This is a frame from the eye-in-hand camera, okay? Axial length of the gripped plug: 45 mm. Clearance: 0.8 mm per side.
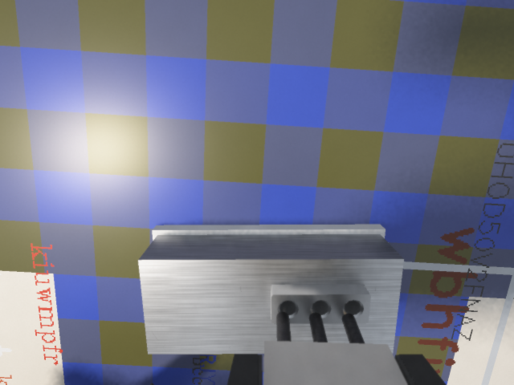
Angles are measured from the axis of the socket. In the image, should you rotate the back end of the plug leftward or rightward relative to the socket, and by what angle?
Rightward, 2°
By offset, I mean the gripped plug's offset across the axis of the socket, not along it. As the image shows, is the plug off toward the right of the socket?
No
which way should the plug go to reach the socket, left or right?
right
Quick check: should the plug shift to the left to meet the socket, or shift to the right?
It should shift to the right.
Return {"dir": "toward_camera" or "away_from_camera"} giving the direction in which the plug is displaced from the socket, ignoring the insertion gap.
{"dir": "away_from_camera"}
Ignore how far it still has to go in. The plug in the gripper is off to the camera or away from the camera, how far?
Away from the camera, 2.5 mm.
